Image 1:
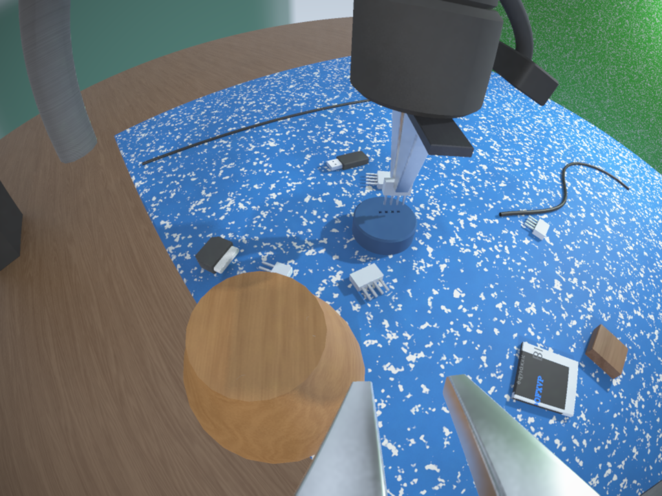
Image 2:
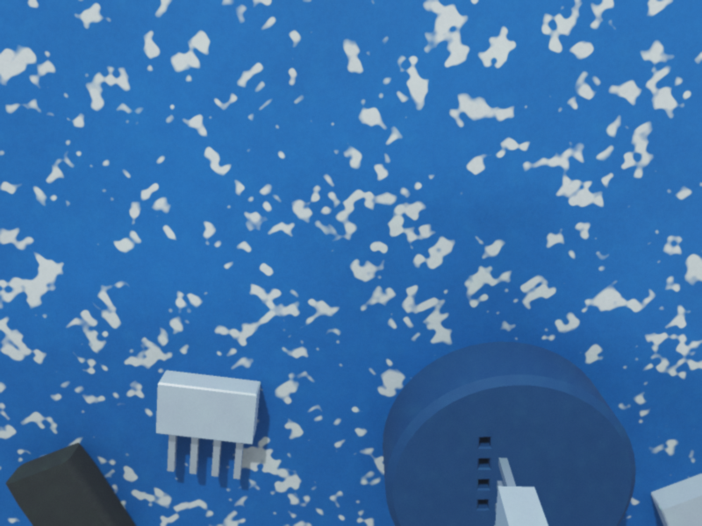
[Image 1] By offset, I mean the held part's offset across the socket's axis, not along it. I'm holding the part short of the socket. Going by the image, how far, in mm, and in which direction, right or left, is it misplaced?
2.3 mm, right

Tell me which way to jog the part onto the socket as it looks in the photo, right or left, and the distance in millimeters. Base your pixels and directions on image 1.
Left, 2.3 millimeters

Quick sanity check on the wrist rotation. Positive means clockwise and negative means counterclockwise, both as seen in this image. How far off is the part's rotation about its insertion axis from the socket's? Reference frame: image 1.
1.9°

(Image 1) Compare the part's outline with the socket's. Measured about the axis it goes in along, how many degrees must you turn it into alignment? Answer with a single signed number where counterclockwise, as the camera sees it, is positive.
+1.9 degrees

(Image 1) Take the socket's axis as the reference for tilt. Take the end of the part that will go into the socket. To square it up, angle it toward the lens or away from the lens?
Away from the lens

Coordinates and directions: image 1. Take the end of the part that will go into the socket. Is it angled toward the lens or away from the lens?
Toward the lens

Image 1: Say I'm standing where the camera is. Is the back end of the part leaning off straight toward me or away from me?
Away
